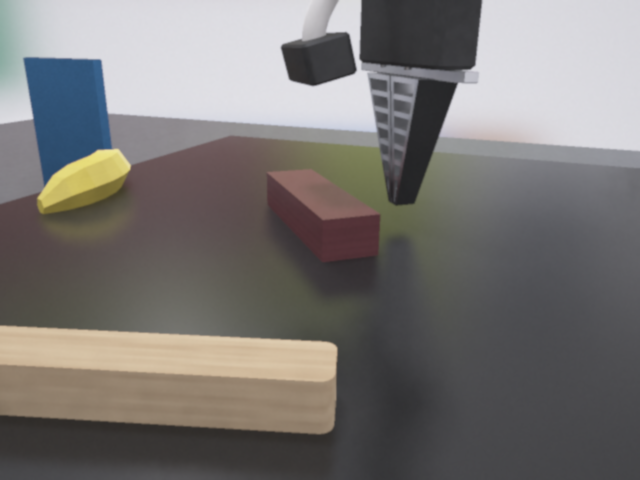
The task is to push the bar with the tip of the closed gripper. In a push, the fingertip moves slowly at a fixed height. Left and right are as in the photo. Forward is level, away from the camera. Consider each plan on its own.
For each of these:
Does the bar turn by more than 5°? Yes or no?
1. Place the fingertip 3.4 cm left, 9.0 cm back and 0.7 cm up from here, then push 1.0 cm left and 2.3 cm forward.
No
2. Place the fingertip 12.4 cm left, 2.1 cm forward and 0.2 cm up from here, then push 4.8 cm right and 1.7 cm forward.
Yes
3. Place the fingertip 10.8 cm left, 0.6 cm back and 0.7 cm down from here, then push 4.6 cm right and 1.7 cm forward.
Yes
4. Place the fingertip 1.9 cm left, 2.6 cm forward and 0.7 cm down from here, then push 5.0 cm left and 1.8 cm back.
Yes
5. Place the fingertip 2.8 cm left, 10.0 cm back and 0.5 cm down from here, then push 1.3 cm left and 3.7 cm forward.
No
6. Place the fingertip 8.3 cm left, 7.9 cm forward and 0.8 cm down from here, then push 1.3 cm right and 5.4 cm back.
No
